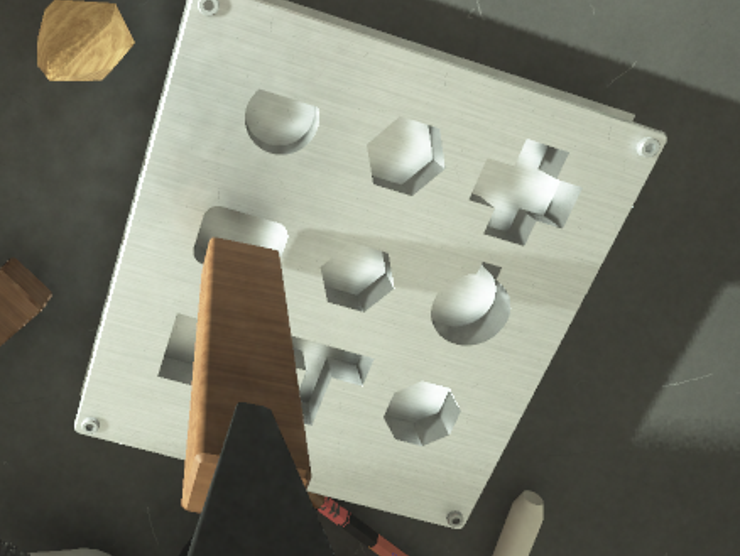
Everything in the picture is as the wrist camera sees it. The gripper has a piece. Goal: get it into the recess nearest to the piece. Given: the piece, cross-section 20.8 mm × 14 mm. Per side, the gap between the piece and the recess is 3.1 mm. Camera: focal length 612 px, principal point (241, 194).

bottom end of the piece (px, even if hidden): (240, 262)
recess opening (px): (240, 244)
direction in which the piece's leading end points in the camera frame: [-0.01, -0.40, 0.91]
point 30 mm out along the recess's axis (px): (240, 286)
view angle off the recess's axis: 22 degrees
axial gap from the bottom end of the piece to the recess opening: 11.3 mm
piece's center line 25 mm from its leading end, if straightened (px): (240, 301)
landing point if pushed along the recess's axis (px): (240, 247)

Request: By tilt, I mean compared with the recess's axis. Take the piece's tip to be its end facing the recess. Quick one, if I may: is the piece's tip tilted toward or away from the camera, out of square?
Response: Toward

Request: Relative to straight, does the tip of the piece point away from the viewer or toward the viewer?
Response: toward

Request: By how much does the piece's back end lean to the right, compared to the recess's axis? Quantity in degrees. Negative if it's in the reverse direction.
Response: 1

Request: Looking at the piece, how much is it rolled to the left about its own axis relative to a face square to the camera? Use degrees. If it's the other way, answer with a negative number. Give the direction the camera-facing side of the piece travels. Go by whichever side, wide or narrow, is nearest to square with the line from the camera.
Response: -15

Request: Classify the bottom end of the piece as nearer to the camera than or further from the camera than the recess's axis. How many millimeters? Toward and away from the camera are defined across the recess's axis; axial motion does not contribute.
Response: 1.2 mm further

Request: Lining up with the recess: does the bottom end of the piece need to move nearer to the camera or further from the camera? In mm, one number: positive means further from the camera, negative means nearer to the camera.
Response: -1.2

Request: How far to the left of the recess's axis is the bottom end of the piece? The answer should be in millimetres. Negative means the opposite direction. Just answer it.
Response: 0.0
